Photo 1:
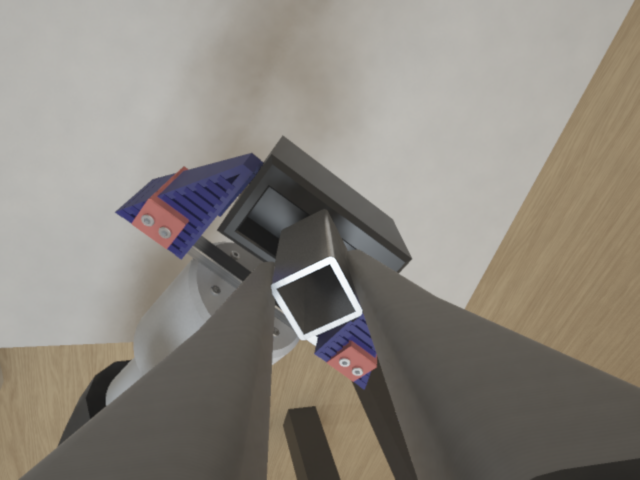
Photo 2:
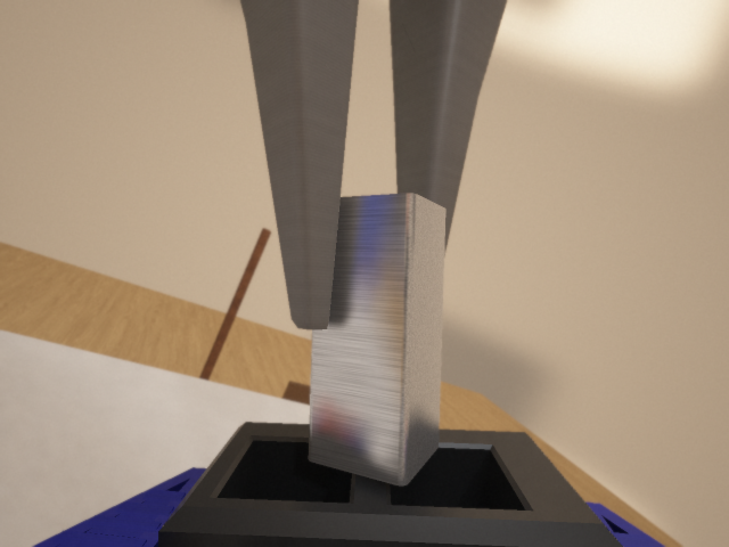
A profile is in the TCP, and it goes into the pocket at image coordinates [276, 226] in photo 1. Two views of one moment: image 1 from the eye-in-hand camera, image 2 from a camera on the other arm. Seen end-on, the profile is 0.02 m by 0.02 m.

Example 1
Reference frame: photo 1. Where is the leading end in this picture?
(314, 241)
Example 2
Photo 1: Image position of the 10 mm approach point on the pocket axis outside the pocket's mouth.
(273, 235)
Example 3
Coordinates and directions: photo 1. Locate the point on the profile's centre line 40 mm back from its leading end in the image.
(316, 286)
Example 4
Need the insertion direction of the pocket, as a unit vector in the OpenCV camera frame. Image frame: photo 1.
[0.01, -0.37, 0.93]
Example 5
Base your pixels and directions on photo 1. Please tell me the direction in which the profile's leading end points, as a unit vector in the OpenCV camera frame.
[-0.01, -0.34, 0.94]
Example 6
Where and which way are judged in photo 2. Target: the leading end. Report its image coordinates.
(376, 452)
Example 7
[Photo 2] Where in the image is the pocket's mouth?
(294, 464)
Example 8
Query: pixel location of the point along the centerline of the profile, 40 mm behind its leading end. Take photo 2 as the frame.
(382, 249)
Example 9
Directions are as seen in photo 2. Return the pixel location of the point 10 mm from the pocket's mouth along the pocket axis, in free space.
(295, 412)
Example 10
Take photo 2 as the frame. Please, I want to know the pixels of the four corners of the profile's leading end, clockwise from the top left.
(305, 460), (355, 426), (440, 445), (404, 487)
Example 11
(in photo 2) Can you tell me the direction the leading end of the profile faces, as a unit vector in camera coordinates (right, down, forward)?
[-0.03, 1.00, 0.01]
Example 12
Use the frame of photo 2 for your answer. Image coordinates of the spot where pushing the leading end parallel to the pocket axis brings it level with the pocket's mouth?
(376, 456)
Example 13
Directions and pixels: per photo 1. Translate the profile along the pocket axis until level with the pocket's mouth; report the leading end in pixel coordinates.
(314, 240)
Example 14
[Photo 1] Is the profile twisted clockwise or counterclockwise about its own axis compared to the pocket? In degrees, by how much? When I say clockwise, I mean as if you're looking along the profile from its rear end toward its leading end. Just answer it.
Clockwise, 26°
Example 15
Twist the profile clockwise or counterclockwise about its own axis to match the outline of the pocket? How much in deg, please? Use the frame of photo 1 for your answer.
Counterclockwise, 26°
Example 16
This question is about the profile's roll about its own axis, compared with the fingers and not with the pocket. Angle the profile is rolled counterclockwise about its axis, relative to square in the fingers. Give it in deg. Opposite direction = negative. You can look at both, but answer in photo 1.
20
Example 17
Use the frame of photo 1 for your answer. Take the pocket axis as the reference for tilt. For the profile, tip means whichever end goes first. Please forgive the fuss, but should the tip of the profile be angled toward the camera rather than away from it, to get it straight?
Yes
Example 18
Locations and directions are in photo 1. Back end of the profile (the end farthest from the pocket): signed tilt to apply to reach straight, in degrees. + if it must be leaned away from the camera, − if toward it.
2°
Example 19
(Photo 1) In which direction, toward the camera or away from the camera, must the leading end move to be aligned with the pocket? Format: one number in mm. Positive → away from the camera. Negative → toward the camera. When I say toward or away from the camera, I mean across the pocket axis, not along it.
-3.4
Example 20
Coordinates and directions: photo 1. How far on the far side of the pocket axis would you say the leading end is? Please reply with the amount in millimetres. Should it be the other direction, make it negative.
3.4
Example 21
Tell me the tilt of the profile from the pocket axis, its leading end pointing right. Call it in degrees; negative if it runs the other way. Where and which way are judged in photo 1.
-1
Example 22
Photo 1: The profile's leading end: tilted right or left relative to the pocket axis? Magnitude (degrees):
Left, 1°
